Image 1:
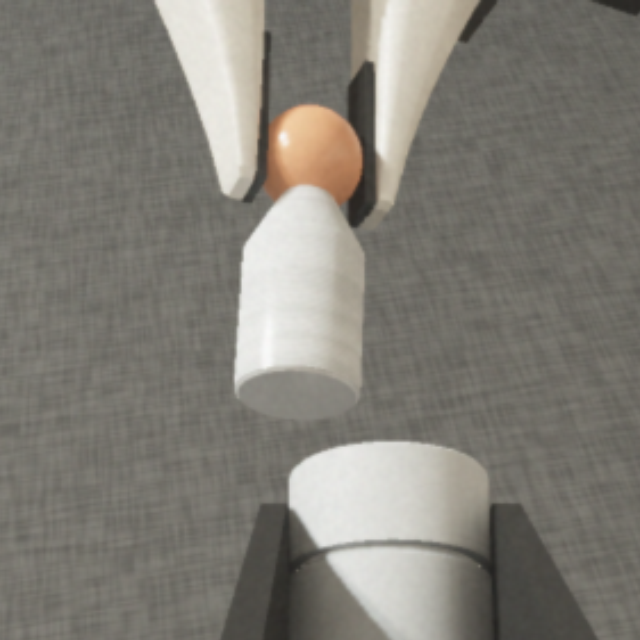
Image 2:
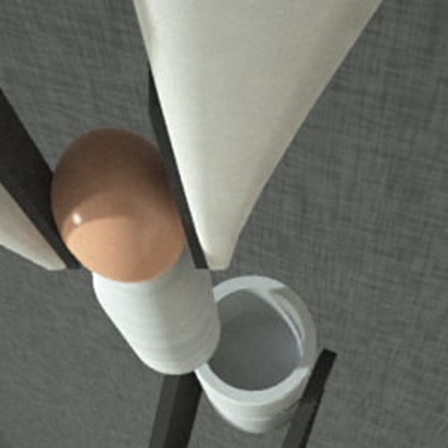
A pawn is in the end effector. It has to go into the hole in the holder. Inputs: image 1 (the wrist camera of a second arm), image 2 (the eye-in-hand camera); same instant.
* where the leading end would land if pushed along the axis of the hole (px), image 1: (296, 459)
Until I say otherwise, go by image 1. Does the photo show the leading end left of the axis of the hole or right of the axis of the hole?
left
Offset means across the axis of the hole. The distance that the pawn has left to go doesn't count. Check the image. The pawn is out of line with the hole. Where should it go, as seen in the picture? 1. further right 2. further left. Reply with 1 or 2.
1
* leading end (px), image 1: (297, 396)
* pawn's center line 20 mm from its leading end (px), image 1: (304, 259)
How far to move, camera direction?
6.8 mm away from the camera.
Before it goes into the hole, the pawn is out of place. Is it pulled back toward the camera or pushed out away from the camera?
Pulled back
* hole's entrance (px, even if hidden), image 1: (388, 479)
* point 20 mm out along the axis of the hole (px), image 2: (247, 292)
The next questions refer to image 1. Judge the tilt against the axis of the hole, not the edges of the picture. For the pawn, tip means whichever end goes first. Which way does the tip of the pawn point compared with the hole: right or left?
Left
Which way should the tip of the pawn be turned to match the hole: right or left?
Right
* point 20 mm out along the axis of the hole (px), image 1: (386, 342)
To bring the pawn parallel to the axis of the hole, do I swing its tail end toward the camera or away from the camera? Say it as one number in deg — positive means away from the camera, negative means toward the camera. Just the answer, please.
0
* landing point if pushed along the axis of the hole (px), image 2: (184, 347)
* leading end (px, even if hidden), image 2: (175, 330)
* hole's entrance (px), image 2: (252, 339)
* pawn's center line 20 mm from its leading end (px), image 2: (151, 277)
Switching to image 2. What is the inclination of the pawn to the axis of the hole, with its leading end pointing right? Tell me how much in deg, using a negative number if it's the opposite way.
-1
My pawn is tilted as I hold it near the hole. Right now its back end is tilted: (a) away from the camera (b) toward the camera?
b
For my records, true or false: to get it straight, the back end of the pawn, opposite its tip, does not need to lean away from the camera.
False
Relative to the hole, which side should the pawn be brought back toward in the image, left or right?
Right
